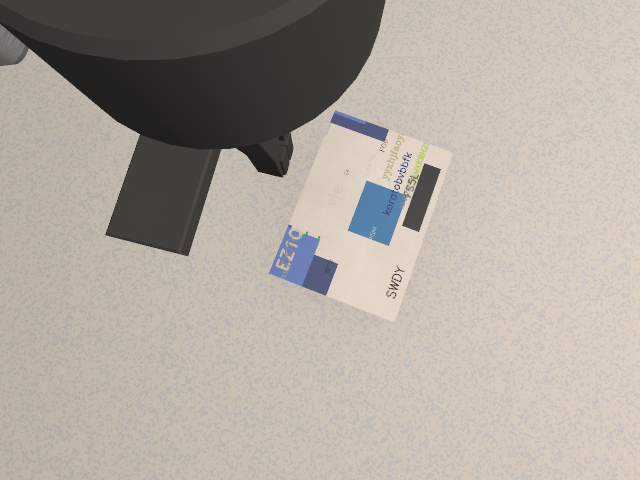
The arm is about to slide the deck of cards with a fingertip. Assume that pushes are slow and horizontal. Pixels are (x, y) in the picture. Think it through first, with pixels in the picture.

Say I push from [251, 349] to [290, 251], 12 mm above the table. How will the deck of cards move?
Center of mass: [361, 215]
Looking along the push, its line passes 27 mm left of the center of mass.
Pushing on the left turns it clockwise.
Answer: It slides, and turns clockwise by about 10° (seen from above).
